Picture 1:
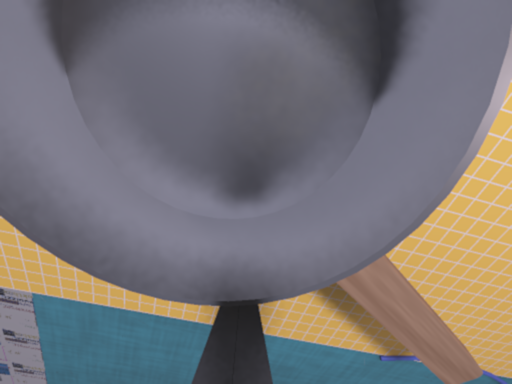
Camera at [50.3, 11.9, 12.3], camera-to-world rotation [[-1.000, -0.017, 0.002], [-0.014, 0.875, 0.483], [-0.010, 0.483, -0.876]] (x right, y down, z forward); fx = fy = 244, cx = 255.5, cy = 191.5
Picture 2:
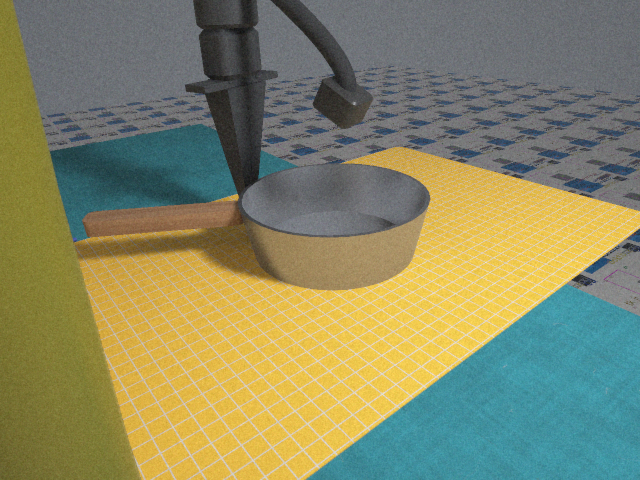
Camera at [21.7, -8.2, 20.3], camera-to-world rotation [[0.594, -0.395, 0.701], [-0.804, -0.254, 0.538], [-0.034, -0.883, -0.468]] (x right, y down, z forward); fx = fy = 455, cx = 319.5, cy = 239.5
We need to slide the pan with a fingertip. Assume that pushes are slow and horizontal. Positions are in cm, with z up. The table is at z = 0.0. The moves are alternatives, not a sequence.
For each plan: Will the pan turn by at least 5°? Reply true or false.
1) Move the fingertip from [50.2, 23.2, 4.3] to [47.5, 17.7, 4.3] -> true
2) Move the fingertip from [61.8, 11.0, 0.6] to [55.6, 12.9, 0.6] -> false
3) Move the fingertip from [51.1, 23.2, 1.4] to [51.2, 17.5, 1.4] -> false
